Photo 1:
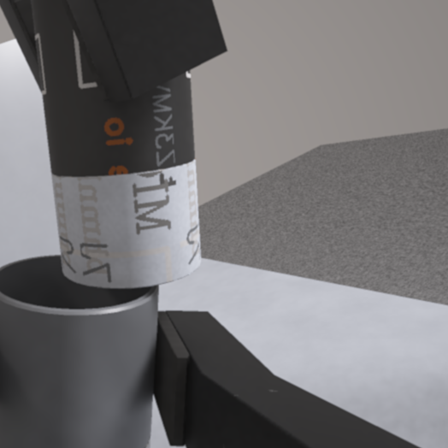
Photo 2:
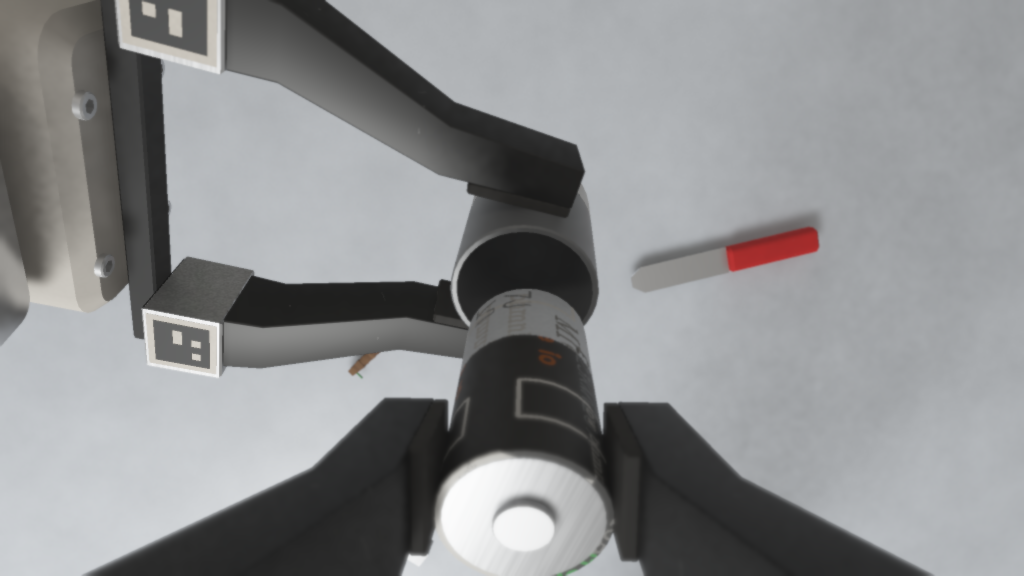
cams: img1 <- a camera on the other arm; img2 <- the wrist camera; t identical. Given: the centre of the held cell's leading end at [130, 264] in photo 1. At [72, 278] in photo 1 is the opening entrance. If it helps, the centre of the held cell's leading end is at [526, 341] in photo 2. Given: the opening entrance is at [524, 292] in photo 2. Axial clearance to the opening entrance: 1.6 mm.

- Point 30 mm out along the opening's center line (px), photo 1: [75, 112]

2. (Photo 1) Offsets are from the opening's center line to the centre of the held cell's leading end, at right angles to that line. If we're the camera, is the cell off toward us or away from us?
away from us

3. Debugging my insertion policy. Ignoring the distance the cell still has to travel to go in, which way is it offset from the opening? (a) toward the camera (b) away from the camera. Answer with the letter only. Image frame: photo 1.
b
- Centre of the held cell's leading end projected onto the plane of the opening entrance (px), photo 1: [130, 272]

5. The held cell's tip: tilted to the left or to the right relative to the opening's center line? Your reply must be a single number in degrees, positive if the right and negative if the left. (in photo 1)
7

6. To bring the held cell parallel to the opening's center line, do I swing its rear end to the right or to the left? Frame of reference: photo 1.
Right
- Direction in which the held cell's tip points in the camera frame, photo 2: [0.03, -0.43, 0.90]
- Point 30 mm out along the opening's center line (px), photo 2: [516, 390]
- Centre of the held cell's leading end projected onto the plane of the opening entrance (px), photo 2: [526, 336]

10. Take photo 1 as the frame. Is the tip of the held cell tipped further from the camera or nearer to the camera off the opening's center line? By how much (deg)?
Further, 1°

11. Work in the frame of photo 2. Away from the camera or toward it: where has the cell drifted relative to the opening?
Away from it
